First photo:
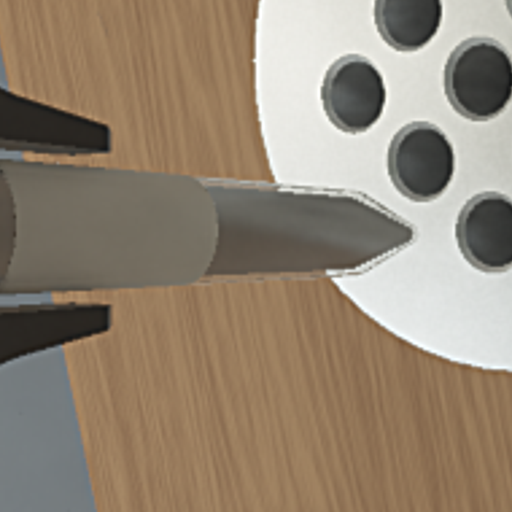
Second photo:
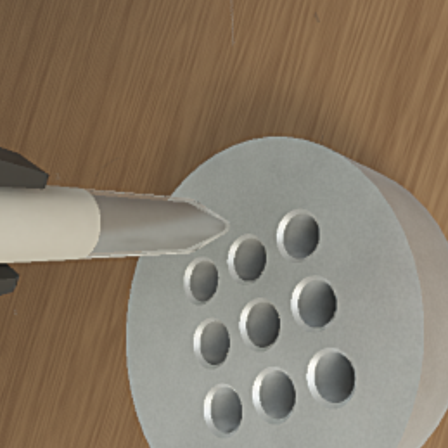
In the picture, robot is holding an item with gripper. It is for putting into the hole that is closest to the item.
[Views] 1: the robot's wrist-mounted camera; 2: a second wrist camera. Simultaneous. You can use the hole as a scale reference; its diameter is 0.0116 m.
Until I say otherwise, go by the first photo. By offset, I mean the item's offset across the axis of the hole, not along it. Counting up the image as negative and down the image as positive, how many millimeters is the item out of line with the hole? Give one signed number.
-1.0 mm

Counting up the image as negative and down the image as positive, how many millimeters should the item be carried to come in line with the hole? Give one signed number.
+1.0 mm

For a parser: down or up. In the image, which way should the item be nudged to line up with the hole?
down

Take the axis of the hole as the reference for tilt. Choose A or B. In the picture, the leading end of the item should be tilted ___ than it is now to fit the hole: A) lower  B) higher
B

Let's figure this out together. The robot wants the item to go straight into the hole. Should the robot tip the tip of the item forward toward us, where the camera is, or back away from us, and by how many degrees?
Back away from us, 5.5 degrees.

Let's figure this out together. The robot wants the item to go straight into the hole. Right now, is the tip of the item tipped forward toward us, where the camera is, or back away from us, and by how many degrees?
Forward toward us, 5.5 degrees.

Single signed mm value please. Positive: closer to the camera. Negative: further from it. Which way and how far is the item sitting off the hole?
1.6
